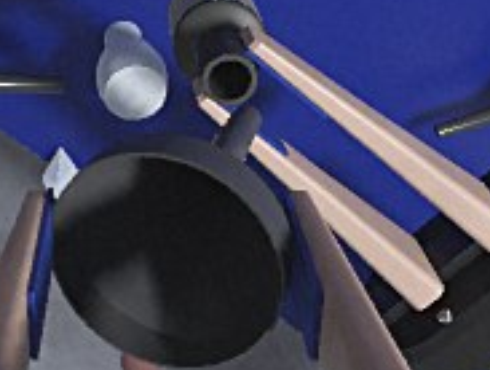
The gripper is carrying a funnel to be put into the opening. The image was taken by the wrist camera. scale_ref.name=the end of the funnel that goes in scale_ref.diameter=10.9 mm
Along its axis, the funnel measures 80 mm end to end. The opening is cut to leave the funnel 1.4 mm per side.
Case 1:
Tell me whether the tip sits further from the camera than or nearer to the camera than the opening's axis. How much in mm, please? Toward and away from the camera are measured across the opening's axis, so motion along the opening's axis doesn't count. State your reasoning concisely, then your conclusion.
Tip at (246, 118), opening at (229, 80)
Gap along the axis ≈ 21.8 mm
Pushed straight in, it lands at (237, 89)
Its miss has a component of 11.2 px further from the camera
Scale that way ≈ 2.94 px/mm
Offset = 11.2 / 2.94 = 3.8 mm
Answer: 3.8 mm further
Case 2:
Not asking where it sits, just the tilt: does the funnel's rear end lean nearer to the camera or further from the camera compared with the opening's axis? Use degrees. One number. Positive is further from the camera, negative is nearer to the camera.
-7
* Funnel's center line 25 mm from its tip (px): (225, 154)
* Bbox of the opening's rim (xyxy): [207, 59, 251, 100]
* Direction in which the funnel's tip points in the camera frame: [0.35, -0.35, 0.87]
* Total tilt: 20°
